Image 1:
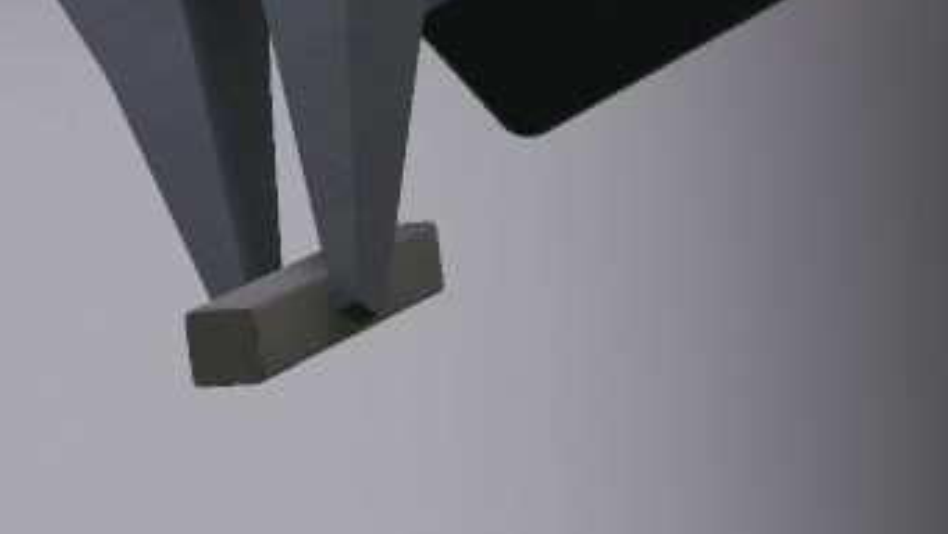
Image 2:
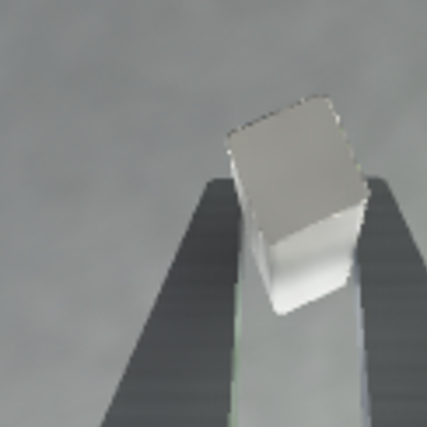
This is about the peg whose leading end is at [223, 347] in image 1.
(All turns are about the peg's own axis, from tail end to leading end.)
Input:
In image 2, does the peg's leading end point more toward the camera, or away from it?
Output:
Away
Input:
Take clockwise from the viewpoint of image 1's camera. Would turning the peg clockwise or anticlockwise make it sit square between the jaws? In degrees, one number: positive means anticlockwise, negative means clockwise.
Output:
23
